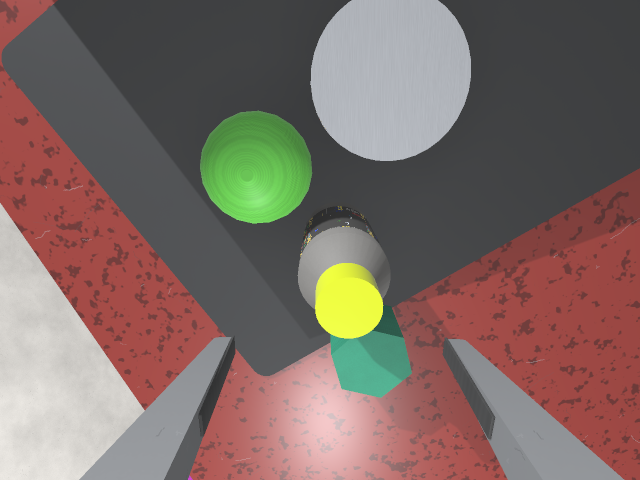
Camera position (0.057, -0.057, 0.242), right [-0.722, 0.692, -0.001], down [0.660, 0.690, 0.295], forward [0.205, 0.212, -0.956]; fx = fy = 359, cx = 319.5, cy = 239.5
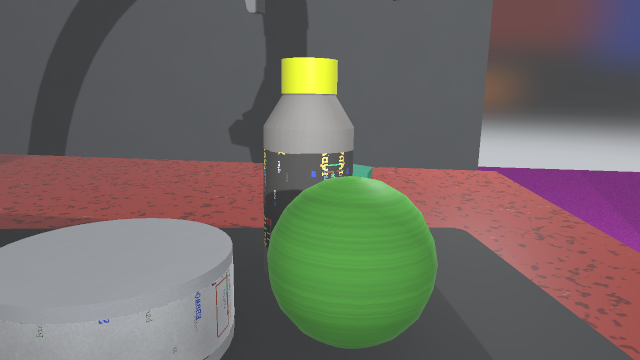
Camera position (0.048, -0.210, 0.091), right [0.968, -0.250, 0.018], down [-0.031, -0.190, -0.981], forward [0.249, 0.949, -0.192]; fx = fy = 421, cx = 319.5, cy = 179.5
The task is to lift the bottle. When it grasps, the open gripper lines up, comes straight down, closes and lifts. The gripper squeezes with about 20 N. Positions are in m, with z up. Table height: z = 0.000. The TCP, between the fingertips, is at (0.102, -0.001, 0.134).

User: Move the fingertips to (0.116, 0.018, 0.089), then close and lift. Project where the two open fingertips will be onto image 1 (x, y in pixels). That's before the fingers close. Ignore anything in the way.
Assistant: (265, 332) and (413, 334)

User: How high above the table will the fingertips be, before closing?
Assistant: 0.089 m

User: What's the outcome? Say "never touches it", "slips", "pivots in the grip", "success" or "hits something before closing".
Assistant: never touches it
